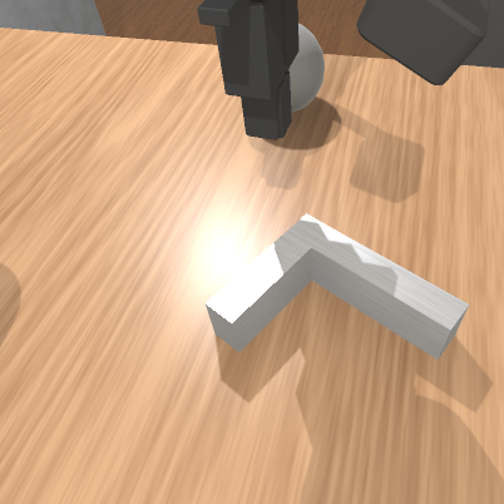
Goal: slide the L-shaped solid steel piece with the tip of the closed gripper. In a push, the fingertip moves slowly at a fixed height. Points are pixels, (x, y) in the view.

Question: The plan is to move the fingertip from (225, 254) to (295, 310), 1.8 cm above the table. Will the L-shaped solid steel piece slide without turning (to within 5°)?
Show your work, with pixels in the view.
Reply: In the view, it goes mostly right.
The center of mass is at (328, 285).
The push's line passes below the center of mass.
Pushing right, below the center of mass, turns it counterclockwise.
Answer: No.
